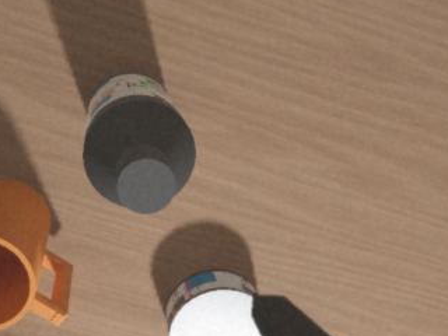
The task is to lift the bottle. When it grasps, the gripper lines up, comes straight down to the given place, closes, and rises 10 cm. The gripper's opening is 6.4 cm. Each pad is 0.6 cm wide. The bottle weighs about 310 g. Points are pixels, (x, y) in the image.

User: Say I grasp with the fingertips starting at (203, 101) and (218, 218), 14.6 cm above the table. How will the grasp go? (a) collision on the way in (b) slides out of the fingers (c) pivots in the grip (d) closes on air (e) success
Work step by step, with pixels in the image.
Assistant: Way in: clear.
Between the pads: nothing. They close 1.9 cm to the side of it.
Answer: d
